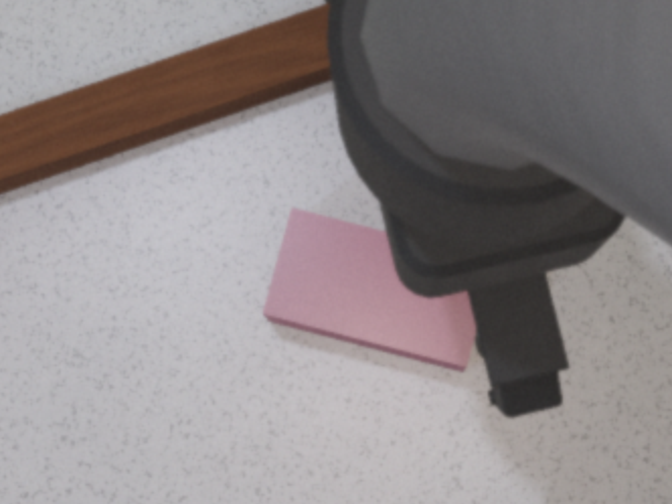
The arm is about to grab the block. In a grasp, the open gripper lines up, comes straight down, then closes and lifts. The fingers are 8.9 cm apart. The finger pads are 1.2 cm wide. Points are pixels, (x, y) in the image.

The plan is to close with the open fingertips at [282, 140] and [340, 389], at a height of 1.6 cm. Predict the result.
It's held firmly, and lifts cleanly.
